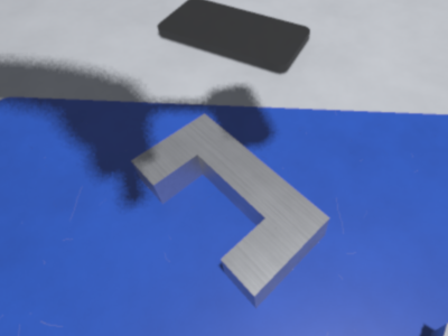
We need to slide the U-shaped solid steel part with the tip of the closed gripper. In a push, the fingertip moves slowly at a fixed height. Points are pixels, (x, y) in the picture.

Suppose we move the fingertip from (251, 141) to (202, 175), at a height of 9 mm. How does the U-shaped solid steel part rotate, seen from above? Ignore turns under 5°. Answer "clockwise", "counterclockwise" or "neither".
counterclockwise
